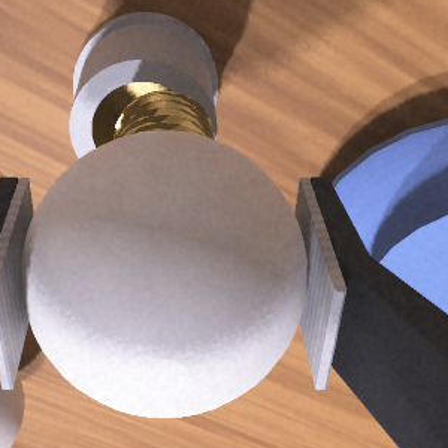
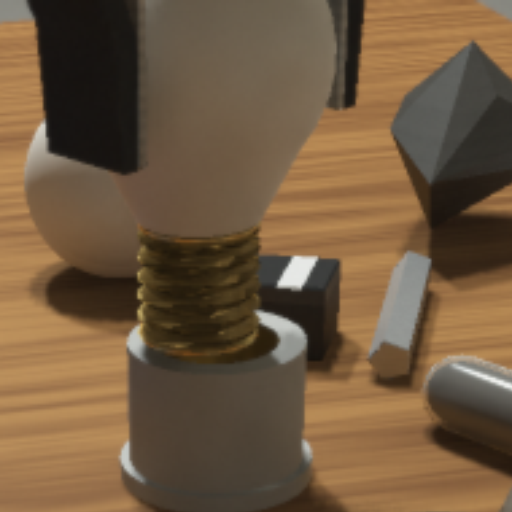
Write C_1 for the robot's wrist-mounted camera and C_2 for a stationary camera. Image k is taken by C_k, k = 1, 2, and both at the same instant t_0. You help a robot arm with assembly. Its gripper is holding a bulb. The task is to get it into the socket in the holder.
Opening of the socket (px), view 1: (143, 131)
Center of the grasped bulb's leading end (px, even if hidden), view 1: (164, 135)
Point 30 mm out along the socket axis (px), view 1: (140, 191)
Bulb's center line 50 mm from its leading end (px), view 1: (164, 249)
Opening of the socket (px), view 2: (216, 339)
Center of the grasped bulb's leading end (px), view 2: (198, 336)
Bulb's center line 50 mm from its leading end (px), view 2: (199, 97)
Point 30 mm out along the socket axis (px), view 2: (217, 202)
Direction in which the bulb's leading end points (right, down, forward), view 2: [0.04, 0.85, 0.52]
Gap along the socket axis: 2.5 mm
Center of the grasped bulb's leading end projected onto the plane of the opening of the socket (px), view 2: (198, 346)
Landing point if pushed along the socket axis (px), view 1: (164, 131)
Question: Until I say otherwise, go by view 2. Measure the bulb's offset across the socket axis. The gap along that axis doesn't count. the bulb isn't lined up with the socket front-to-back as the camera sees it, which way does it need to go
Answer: back, away from the camera
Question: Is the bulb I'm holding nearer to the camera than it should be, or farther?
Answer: It's nearer than it should be.
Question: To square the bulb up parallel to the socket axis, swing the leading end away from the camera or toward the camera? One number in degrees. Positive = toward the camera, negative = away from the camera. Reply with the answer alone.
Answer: 0
